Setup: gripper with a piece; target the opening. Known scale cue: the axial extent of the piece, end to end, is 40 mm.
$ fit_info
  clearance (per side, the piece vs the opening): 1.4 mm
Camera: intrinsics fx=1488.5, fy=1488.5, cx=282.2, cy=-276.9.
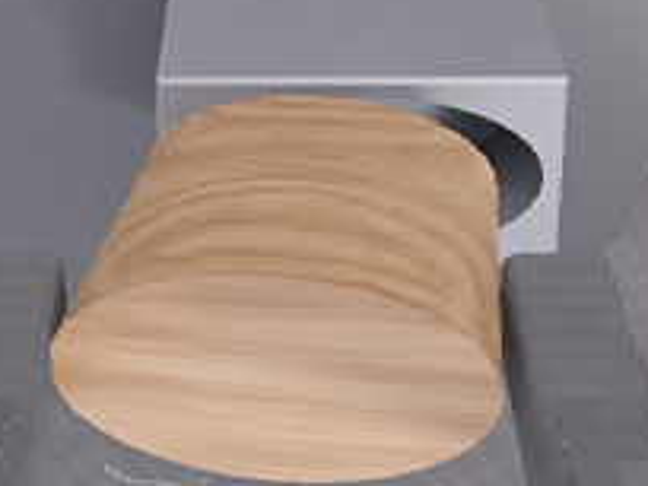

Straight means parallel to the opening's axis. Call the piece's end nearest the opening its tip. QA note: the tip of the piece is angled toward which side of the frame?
Right
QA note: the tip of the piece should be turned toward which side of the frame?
Left
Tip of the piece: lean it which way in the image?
Left
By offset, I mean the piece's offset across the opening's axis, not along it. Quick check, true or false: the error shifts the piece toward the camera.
True
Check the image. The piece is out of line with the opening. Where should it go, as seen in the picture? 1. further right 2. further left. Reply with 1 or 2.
1
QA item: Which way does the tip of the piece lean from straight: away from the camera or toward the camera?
The tip leans 11° away from the camera.
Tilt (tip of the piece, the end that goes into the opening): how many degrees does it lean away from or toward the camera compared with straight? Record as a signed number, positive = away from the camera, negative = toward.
11°
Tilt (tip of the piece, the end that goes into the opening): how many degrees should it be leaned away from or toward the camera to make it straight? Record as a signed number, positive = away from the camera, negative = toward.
-11°
